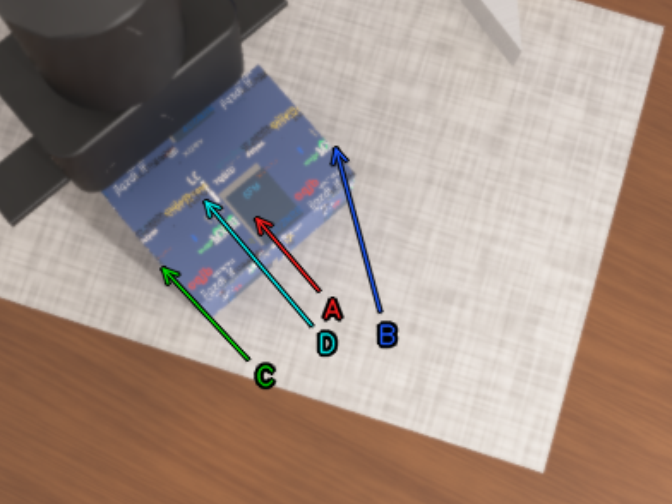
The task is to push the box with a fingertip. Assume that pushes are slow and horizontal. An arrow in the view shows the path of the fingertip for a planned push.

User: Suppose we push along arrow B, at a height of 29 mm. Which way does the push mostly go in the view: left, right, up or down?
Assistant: up

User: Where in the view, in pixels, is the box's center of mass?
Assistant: [232, 197]

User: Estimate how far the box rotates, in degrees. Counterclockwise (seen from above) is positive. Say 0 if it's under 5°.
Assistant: 29
